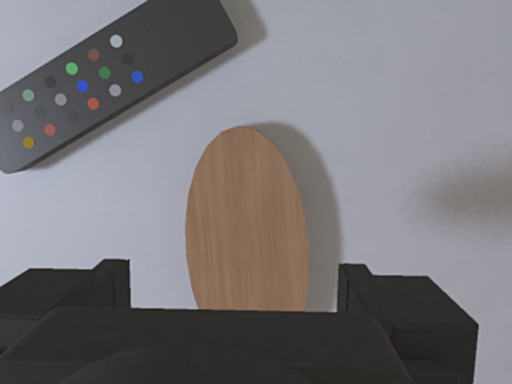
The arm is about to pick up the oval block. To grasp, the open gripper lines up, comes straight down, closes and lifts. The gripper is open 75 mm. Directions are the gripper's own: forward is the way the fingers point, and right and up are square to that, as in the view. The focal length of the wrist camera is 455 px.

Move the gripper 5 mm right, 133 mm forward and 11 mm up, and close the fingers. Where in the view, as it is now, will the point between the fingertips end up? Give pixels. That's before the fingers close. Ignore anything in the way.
(254, 200)

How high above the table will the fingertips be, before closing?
9 mm

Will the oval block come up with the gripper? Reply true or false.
false

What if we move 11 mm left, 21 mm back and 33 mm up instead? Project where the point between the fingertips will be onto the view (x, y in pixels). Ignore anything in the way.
(193, 215)

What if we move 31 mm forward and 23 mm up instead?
(238, 212)

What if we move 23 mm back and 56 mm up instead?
(229, 139)

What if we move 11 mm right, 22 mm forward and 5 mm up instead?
(264, 260)
